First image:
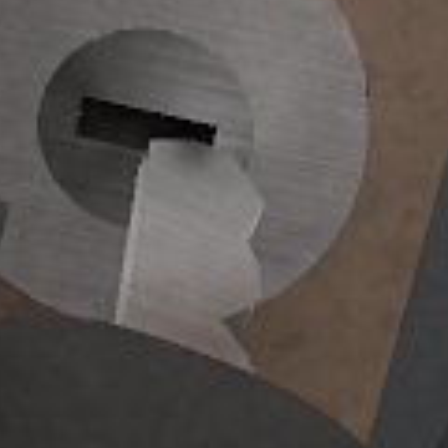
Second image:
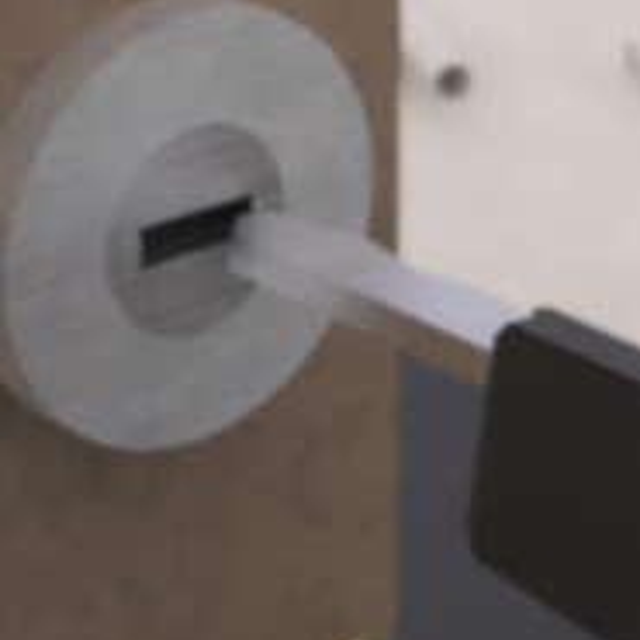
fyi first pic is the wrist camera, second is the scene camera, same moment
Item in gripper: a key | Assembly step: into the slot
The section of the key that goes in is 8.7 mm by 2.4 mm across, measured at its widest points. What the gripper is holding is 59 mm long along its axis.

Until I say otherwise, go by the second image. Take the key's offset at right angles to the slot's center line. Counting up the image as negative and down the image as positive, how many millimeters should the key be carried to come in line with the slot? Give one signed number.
+1 mm
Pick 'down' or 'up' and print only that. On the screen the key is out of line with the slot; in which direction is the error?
up
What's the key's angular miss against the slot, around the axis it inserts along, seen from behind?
10 degrees clockwise
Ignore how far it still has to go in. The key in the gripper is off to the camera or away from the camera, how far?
Away from the camera, 4 mm.
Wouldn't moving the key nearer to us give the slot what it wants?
Yes
